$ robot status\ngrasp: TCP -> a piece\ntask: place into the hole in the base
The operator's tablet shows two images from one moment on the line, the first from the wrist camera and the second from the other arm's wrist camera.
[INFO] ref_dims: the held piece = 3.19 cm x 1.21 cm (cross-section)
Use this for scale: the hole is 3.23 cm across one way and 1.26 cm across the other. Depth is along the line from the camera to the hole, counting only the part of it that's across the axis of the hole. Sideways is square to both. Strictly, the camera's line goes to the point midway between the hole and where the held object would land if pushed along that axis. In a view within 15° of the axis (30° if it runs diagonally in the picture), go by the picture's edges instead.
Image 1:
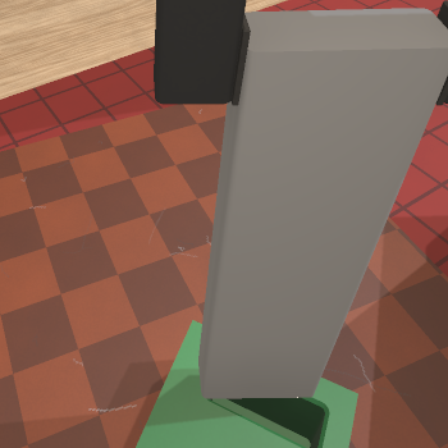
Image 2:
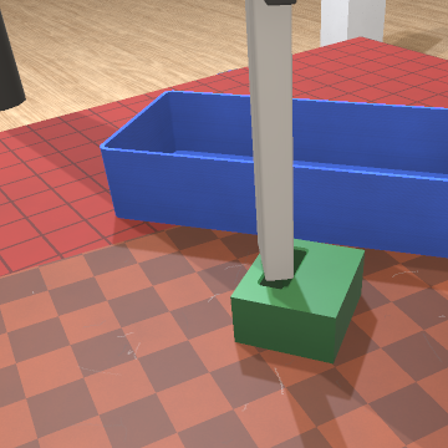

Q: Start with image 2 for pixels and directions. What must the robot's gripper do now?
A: Twist the piece 27 degrees clockwise, as seen from its top. Shift the piece 4 mm to the right and 4 mm further from the camera. Then guide it straight in.
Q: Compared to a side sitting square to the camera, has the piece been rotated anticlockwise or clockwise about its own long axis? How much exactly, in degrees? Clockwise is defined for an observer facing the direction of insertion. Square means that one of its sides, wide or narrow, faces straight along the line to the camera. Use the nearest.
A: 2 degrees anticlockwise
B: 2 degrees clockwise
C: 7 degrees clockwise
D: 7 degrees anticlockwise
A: D
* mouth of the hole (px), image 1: (265, 401)
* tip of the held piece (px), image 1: (254, 376)
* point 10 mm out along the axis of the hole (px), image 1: (270, 386)
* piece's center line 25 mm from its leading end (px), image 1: (265, 331)
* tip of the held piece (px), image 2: (275, 258)
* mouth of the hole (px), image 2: (284, 266)
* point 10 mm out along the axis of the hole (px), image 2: (283, 247)
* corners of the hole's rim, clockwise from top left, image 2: (282, 245), (307, 249), (285, 288), (258, 283)
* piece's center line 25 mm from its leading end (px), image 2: (273, 208)
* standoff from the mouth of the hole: 7 mm
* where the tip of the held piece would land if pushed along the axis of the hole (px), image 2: (275, 271)
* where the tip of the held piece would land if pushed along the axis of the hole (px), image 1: (251, 386)
